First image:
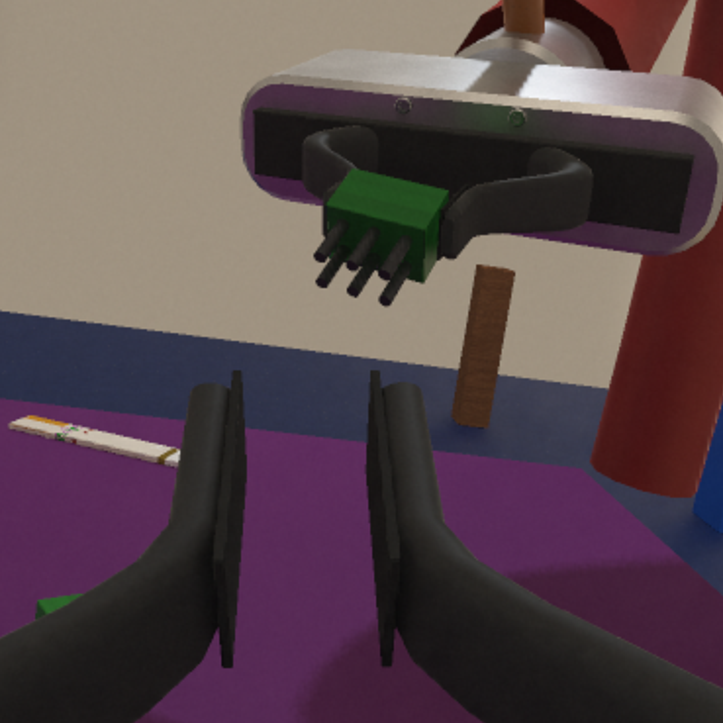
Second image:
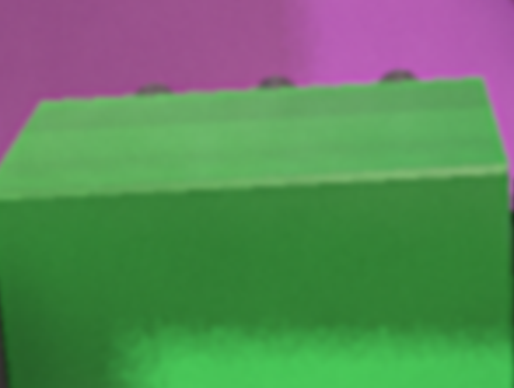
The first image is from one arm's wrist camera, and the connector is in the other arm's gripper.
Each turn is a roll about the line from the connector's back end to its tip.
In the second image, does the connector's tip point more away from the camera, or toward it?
away
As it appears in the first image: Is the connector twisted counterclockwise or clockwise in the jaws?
clockwise
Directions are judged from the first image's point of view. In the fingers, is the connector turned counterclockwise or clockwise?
clockwise
